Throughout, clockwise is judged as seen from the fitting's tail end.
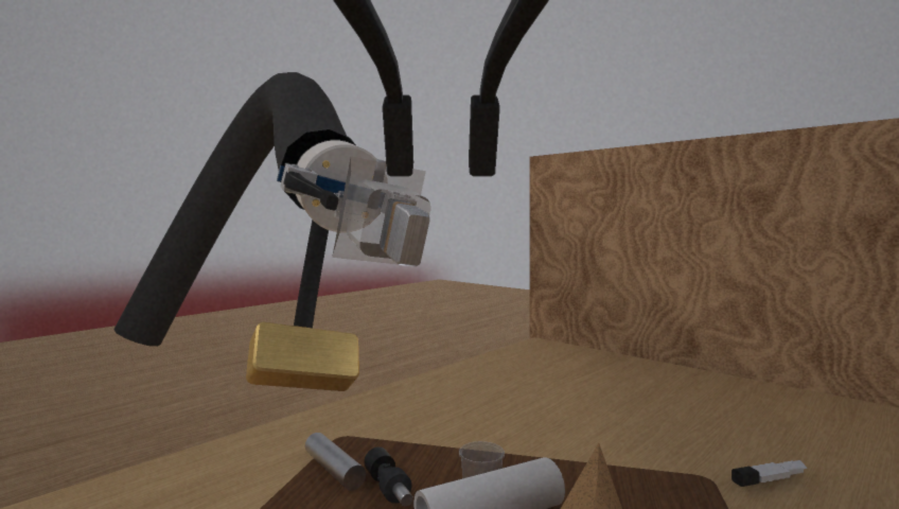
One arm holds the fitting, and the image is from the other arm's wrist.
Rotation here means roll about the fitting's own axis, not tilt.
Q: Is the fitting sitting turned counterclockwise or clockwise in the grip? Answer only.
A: clockwise

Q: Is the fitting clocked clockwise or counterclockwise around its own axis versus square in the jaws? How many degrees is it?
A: 5° clockwise
